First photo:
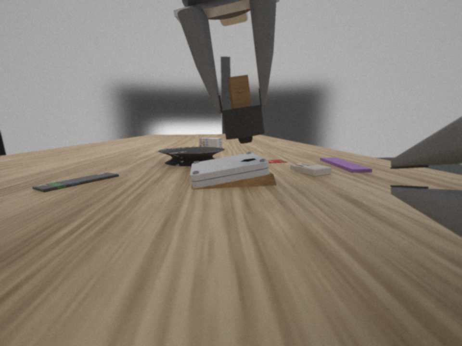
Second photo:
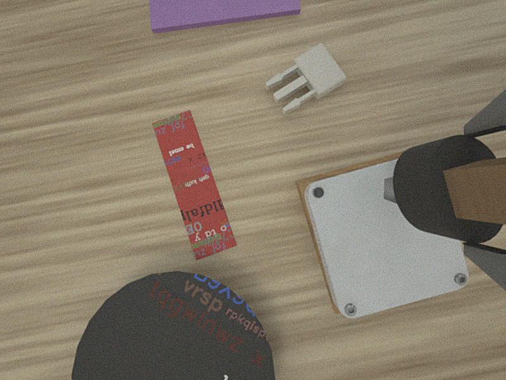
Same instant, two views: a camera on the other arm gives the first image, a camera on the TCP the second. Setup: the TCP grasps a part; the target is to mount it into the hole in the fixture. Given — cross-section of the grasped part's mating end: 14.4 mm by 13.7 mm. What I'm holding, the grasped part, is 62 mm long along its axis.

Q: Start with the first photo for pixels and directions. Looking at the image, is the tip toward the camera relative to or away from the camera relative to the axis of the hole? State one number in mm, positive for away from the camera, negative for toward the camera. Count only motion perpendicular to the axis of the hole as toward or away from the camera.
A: -0.1

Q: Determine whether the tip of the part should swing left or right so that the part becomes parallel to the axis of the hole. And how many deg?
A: 0.1° right
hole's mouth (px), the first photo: [248, 160]
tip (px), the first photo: [246, 142]
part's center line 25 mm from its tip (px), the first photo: [242, 117]
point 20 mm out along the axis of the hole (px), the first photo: [245, 140]
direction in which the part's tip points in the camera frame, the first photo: [0.15, 0.96, 0.24]
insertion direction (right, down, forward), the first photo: [0.15, 0.96, 0.24]
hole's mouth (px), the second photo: [397, 189]
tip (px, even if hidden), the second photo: [416, 189]
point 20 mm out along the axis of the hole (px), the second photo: [418, 189]
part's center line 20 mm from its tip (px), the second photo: [443, 189]
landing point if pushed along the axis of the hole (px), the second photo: [397, 189]
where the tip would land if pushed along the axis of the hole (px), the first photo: [248, 160]
